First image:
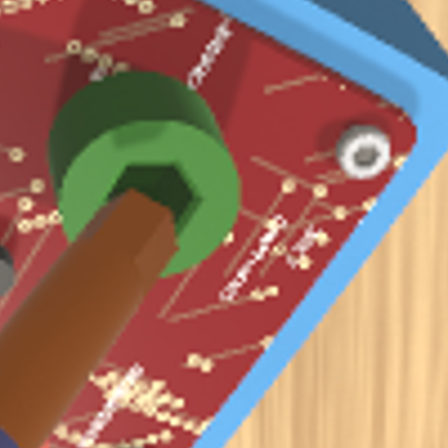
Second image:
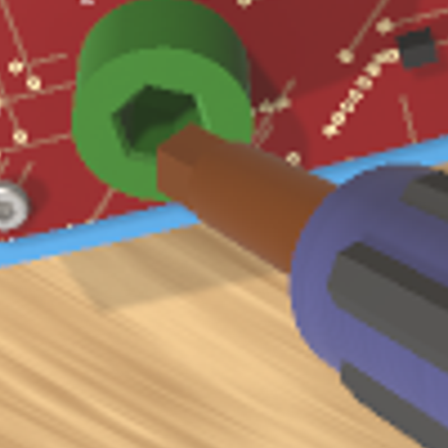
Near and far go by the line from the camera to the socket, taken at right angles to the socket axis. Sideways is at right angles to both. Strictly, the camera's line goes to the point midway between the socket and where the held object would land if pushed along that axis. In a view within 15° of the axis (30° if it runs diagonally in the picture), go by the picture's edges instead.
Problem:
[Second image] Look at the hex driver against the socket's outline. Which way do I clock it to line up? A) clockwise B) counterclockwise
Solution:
B

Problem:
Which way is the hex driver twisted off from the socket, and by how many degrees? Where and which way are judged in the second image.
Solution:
Clockwise, 18.0°

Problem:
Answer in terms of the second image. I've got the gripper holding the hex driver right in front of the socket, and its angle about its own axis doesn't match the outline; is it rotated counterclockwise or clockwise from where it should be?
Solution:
It's rotated 18.0° clockwise from where it should be.

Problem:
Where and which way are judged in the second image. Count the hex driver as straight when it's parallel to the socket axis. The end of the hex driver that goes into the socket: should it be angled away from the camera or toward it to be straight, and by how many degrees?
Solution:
Toward the camera, 21.6°

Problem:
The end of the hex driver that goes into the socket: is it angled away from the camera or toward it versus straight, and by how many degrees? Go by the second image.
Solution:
Away from the camera, 21.6°

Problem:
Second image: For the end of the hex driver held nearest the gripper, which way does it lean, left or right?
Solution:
right

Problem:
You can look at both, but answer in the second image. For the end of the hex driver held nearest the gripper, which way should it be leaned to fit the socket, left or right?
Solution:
left

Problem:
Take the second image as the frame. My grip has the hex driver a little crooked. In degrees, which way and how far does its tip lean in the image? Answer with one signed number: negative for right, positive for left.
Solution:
20.4°

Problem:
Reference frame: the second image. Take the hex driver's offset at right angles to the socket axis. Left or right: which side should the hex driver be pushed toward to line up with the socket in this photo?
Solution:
left

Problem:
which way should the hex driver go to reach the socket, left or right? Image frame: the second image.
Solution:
left

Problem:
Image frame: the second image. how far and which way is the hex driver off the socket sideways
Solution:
2.7 mm right
